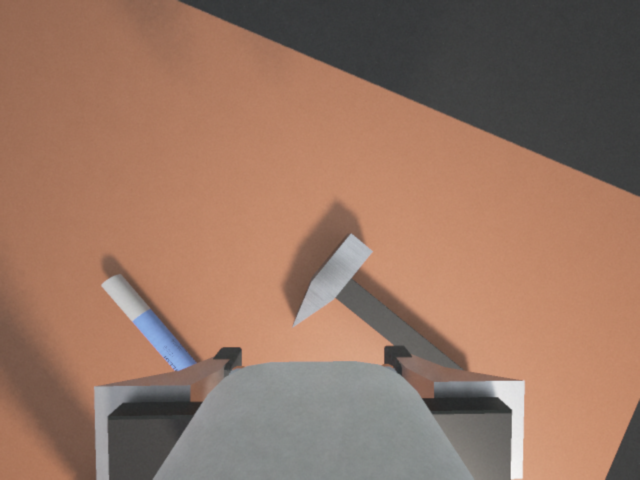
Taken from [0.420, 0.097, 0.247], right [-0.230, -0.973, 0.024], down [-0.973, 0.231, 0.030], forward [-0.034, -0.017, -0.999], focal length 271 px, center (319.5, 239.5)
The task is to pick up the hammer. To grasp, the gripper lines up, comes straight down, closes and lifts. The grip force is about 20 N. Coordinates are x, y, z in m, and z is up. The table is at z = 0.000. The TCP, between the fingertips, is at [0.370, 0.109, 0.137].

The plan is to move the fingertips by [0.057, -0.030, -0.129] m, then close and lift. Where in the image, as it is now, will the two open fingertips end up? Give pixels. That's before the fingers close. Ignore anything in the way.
[298, 218] and [364, 219]

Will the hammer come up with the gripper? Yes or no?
No
